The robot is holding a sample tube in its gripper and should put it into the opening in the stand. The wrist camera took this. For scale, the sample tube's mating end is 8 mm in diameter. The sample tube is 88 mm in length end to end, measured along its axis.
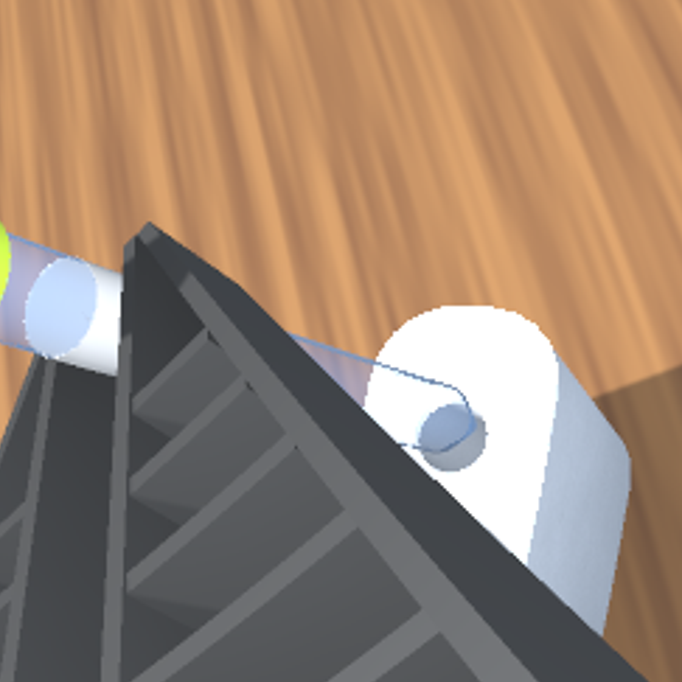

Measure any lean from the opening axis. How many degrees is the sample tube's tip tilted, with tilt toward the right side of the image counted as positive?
13°
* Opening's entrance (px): (451, 436)
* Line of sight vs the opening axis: 21 degrees
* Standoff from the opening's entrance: 4 mm
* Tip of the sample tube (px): (469, 426)

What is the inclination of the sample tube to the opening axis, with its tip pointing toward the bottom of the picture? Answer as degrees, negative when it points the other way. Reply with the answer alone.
-3

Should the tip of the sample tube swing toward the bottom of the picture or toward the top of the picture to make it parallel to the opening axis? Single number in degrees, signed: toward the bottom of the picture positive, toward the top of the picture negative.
3
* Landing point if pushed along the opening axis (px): (478, 434)
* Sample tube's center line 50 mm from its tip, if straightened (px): (302, 285)
